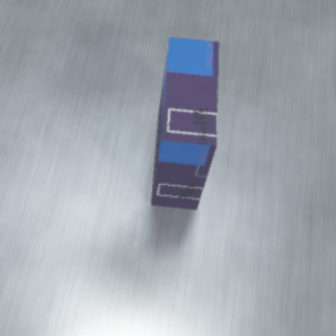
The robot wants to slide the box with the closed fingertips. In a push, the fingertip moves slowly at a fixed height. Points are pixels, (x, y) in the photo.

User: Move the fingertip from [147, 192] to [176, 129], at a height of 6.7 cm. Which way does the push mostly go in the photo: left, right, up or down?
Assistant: up

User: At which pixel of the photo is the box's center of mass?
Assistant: [183, 126]

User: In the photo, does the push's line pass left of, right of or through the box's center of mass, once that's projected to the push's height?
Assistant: Through it

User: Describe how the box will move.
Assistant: It slides along with almost no turn.
